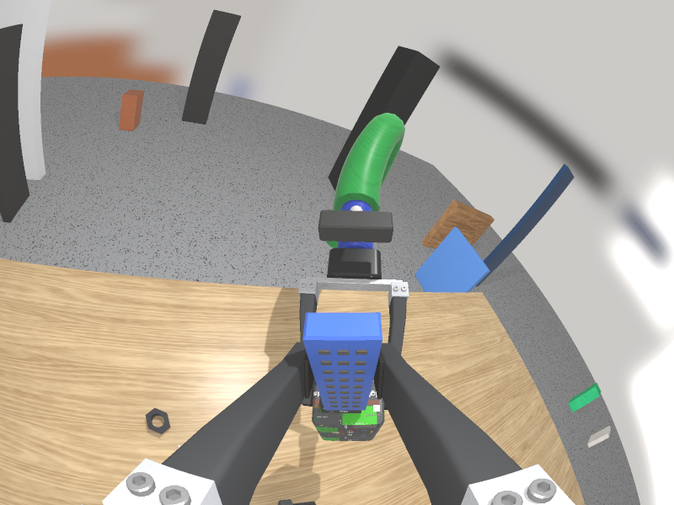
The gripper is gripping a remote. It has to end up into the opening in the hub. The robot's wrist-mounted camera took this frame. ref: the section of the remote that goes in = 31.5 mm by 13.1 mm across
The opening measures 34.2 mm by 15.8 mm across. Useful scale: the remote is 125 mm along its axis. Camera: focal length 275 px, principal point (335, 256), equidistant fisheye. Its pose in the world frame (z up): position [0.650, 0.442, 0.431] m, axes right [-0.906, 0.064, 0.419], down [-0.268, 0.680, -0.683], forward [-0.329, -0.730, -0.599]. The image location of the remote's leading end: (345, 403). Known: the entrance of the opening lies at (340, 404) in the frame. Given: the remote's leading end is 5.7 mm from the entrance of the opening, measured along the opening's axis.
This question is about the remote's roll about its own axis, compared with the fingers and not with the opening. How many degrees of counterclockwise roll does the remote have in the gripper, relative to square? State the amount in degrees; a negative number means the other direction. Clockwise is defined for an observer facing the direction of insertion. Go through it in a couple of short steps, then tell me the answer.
Across its tip, its midline runs from (327, 402) to (363, 402)
Square in the fingers, that would run from (327, 402) to (363, 402)
So it's rolled about 0°
So: 0

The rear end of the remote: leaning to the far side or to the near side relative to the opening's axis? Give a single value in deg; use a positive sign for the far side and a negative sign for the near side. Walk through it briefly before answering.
If it were straight, the remote would be seen about 15° from end-on
It's seen about 15° from end-on
Its rear end leans 15 - 15 = 0°
So: 0

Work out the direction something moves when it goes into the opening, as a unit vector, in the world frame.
[-0.45, -0.02, -0.89]

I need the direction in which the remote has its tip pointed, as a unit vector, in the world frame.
[-0.46, -0.03, -0.89]

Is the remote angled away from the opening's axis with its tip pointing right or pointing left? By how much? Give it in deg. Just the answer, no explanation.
0 deg

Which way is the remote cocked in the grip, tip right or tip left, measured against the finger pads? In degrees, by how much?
1 deg right

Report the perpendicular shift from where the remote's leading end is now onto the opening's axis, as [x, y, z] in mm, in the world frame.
[3.6, -1.1, -1.8]
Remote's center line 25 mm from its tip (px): (345, 394)
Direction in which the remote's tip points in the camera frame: [0.04, 0.71, 0.70]
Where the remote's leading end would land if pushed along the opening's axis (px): (345, 404)
